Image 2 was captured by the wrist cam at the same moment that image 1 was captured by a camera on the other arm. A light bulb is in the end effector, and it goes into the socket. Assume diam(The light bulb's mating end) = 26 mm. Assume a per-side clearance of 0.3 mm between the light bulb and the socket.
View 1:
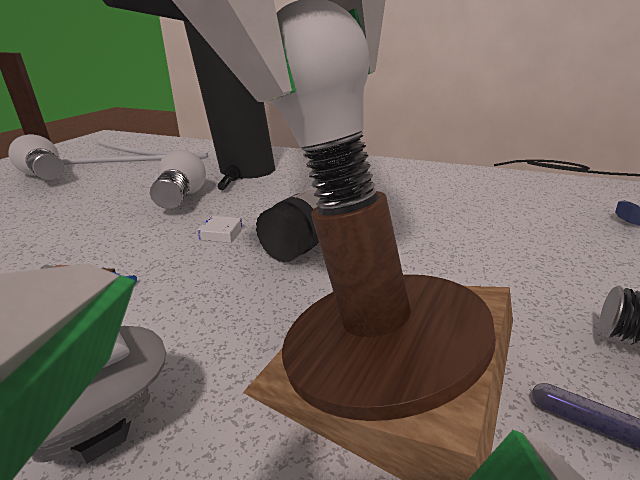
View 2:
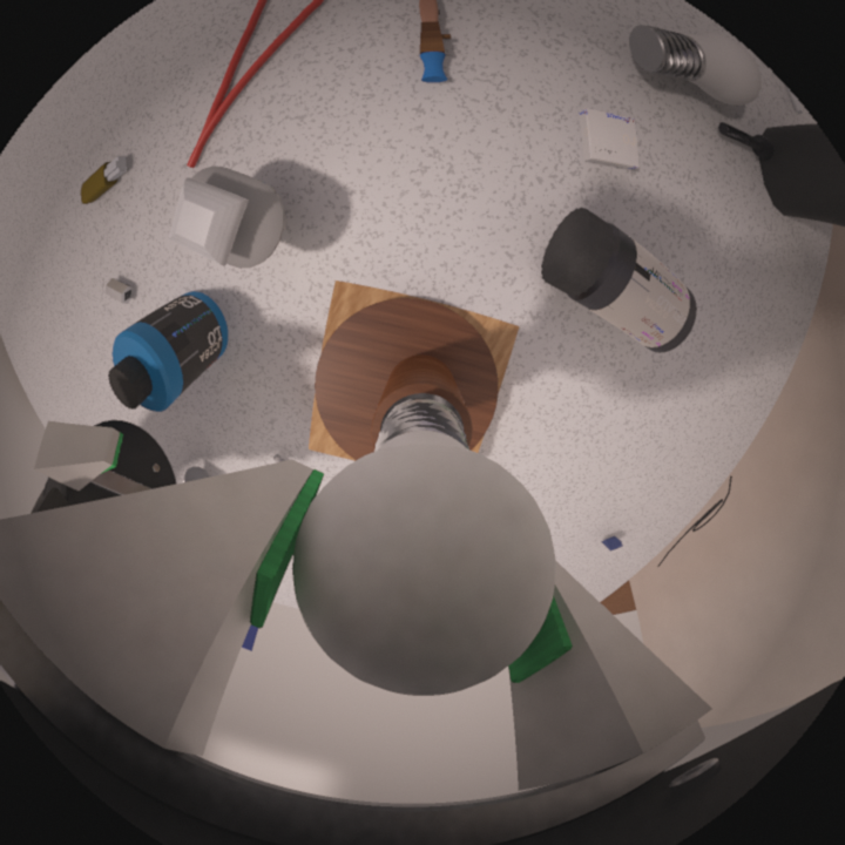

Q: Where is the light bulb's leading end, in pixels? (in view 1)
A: (346, 199)
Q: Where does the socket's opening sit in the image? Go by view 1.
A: (347, 203)
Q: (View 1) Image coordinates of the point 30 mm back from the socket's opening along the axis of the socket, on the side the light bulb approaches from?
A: (330, 132)
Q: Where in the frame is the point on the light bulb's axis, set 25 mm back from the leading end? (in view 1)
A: (331, 139)
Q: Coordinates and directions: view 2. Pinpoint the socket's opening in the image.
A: (421, 433)
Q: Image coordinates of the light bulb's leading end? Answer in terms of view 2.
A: (422, 436)
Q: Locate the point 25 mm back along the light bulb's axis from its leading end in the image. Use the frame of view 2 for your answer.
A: (422, 479)
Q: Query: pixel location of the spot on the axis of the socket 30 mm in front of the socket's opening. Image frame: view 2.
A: (422, 486)
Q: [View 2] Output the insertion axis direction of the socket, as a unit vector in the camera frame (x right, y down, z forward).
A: [0.00, -0.36, 0.93]
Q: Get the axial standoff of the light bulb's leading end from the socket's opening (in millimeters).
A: 2 mm
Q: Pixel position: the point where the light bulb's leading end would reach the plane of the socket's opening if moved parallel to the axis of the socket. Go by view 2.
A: (421, 433)
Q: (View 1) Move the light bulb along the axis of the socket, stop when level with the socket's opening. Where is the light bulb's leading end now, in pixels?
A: (347, 203)
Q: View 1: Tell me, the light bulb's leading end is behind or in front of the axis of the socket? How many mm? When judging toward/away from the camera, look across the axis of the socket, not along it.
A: 0 mm
